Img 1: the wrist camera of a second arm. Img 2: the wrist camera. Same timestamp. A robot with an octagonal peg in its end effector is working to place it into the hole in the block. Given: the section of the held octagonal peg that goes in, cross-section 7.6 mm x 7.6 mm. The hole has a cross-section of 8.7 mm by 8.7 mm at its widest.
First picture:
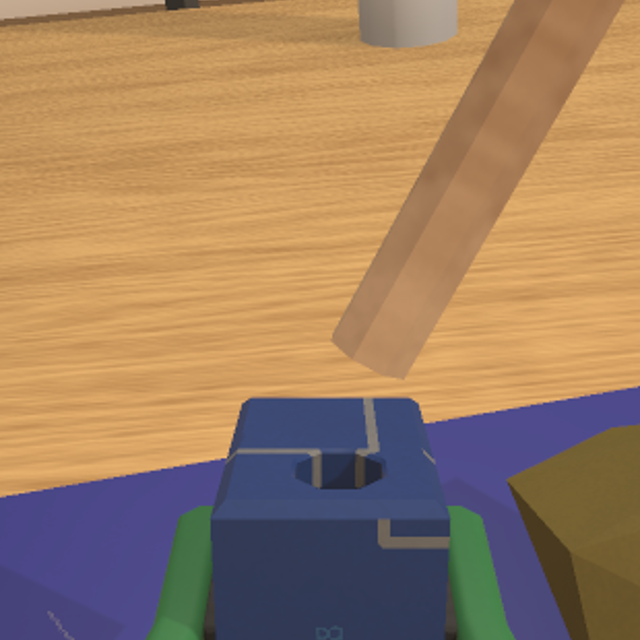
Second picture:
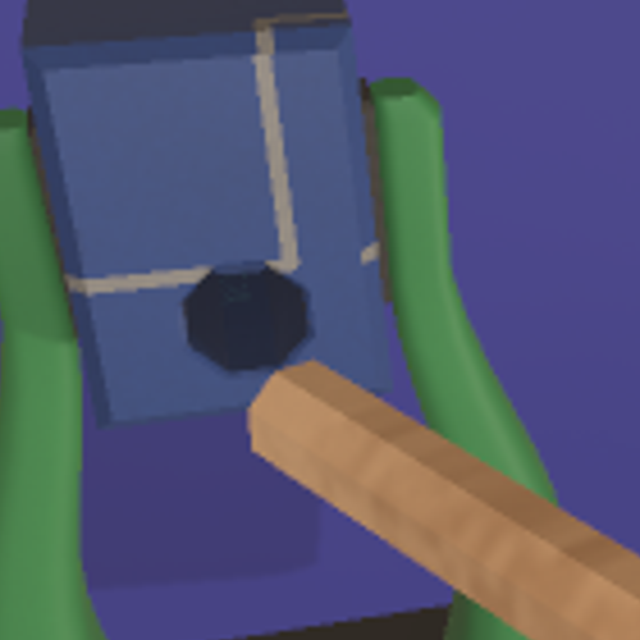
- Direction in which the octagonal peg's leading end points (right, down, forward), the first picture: [-0.46, 0.84, 0.28]
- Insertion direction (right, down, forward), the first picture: [0.00, 0.95, 0.32]
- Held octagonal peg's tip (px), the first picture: [367, 356]
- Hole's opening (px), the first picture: [338, 467]
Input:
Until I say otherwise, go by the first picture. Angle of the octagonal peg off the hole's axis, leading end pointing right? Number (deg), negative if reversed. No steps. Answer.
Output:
-28
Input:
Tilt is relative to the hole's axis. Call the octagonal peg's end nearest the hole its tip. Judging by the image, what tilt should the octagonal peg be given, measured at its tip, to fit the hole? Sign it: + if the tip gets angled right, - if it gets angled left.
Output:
28°
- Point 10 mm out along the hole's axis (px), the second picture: [254, 381]
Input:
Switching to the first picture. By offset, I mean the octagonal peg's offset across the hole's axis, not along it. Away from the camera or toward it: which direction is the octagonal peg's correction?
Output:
Away from the camera.
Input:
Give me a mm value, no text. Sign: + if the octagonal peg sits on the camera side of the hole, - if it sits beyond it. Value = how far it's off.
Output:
1.8
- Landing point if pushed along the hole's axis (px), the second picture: [286, 338]
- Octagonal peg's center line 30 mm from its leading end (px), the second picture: [566, 586]
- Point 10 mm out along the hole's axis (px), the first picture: [339, 372]
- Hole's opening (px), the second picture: [246, 320]
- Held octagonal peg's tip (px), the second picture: [298, 414]
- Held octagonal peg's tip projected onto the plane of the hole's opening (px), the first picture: [366, 475]
